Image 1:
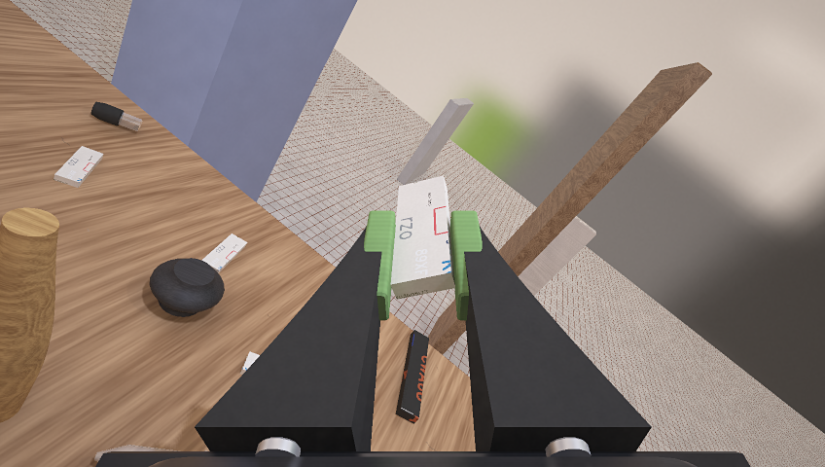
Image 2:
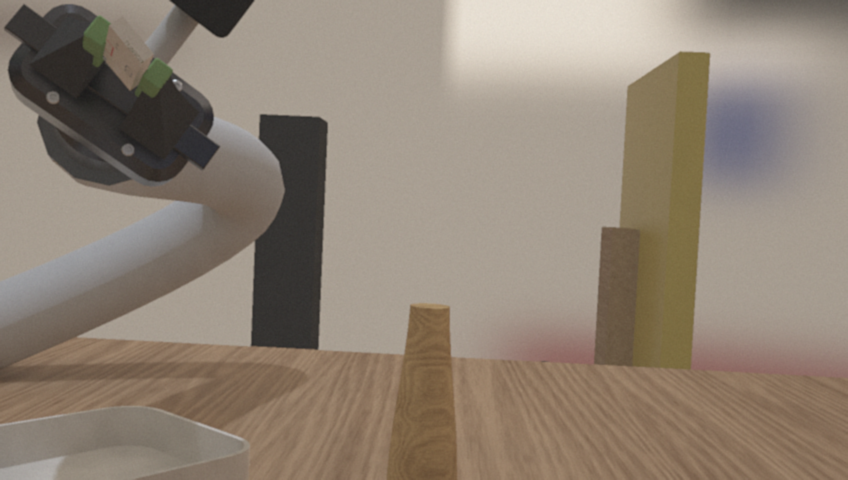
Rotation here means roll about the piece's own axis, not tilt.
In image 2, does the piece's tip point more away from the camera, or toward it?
Toward
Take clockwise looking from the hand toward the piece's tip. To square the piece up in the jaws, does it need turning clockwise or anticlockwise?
Clockwise
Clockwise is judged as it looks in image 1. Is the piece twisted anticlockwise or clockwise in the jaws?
Anticlockwise
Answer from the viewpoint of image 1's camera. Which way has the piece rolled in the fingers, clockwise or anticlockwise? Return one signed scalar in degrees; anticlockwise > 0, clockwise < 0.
15.3
